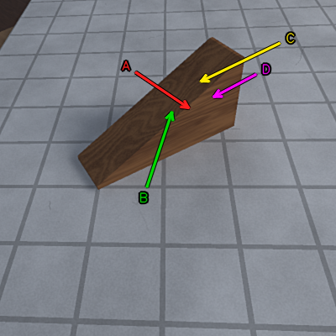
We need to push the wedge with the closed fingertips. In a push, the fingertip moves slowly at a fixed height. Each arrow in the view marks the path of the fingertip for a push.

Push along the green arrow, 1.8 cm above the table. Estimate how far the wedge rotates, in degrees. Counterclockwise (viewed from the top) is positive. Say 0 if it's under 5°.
-27
